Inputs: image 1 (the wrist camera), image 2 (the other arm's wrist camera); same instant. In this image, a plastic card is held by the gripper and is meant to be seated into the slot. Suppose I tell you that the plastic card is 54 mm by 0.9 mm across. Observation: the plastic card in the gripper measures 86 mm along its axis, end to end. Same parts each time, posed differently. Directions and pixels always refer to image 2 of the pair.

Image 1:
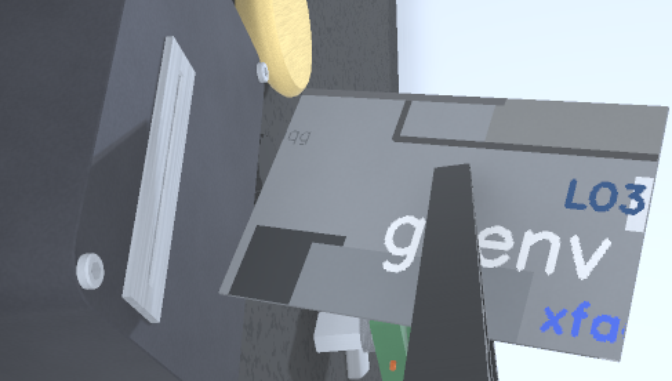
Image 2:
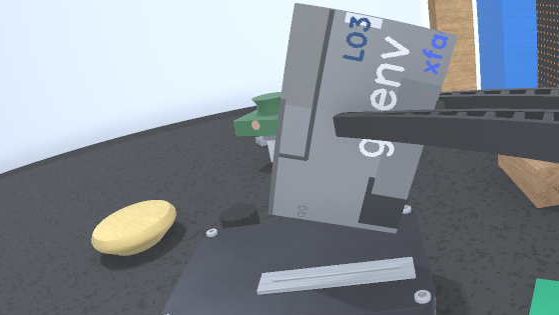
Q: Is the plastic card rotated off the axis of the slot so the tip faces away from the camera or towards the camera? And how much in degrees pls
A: 13 degrees away

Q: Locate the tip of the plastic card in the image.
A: (332, 223)

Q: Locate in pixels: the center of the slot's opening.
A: (335, 273)

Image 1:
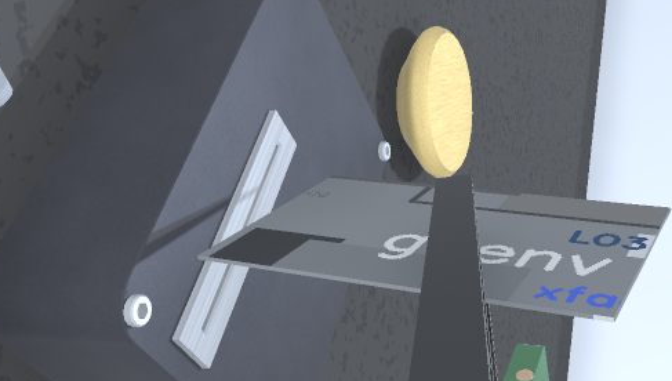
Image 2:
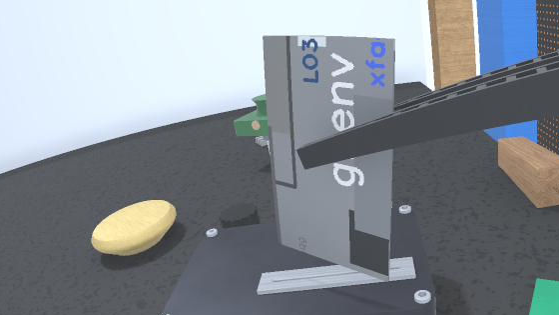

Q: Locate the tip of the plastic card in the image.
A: (329, 261)

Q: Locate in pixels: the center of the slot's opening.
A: (335, 273)

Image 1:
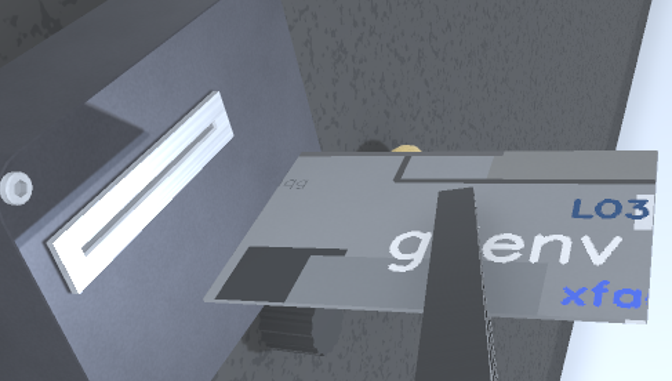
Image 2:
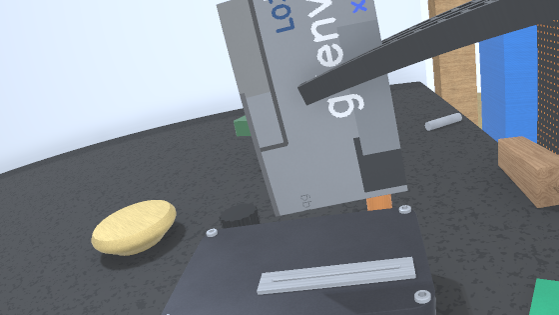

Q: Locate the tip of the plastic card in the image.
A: (340, 203)

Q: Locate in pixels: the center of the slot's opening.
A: (335, 273)

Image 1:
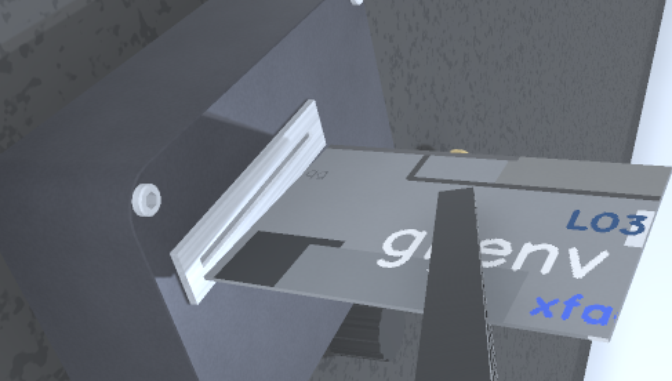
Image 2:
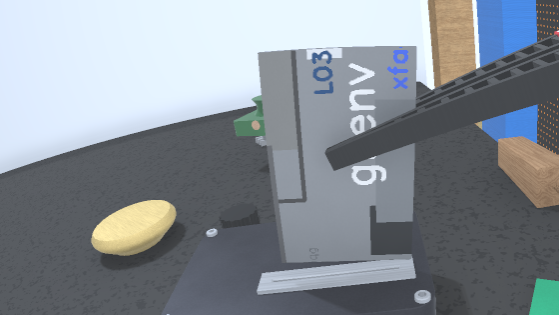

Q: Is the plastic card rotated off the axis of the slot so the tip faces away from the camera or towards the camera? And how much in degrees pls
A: 2 degrees away

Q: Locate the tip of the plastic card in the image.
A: (346, 260)

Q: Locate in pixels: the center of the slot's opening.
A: (335, 273)

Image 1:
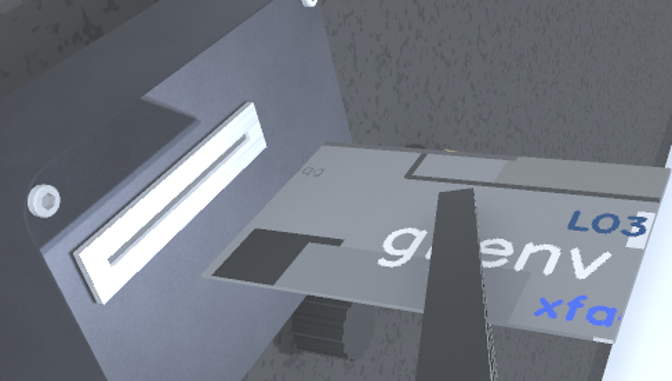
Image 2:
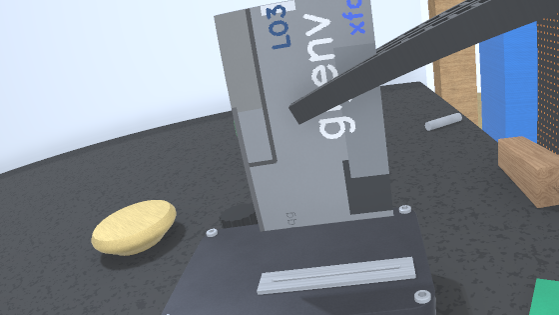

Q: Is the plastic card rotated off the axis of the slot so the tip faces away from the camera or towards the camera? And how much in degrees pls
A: 0 degrees

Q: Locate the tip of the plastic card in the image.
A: (325, 223)

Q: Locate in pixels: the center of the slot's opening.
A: (335, 273)
